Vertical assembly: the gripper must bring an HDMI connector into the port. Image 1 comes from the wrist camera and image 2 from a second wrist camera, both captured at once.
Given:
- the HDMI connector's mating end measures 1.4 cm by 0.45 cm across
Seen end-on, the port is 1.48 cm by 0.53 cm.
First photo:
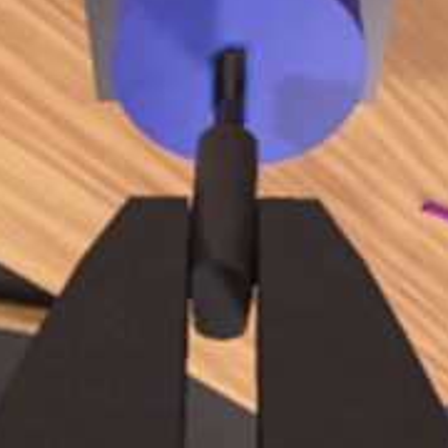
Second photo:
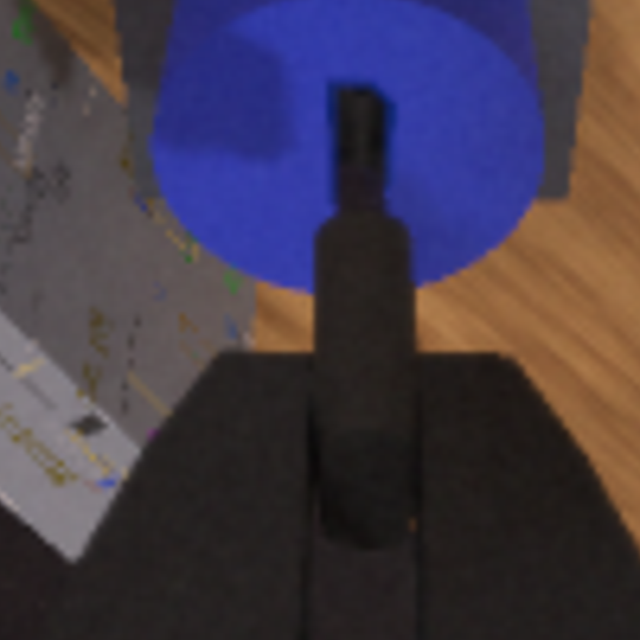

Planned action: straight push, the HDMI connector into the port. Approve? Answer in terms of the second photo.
Yes. It's lined up and straight, so guide it straight in.

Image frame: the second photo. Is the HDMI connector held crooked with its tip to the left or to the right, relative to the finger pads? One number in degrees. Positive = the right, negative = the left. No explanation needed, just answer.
-2
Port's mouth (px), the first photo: [229, 84]
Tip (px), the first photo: [229, 132]
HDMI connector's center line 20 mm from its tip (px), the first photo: [224, 230]
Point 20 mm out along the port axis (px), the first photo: [228, 175]
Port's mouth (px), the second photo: [361, 144]
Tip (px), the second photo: [360, 218]
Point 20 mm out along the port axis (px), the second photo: [359, 281]
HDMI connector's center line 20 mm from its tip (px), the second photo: [364, 375]
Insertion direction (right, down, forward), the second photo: [0.01, -0.80, 0.61]
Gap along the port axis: 11.1 mm
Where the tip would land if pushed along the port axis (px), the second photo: [361, 145]
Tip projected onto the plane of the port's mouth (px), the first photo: [229, 84]
